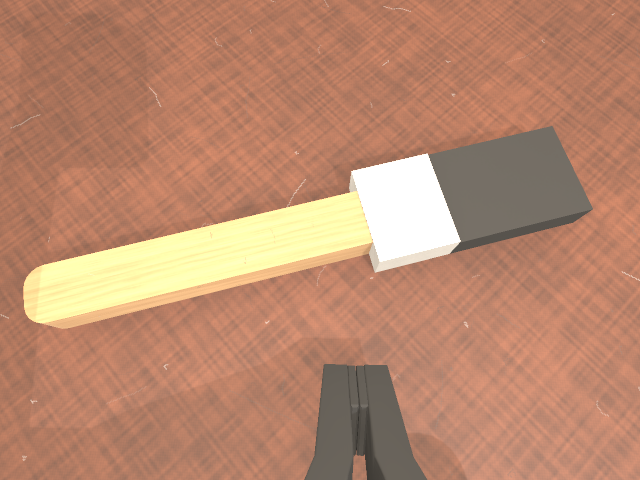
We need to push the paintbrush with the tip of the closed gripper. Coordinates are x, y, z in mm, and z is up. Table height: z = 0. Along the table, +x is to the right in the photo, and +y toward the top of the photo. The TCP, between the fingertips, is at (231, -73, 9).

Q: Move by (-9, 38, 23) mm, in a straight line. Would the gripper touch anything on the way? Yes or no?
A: No

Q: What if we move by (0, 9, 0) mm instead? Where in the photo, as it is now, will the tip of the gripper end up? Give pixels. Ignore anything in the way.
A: (353, 358)

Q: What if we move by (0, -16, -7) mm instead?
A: (353, 447)
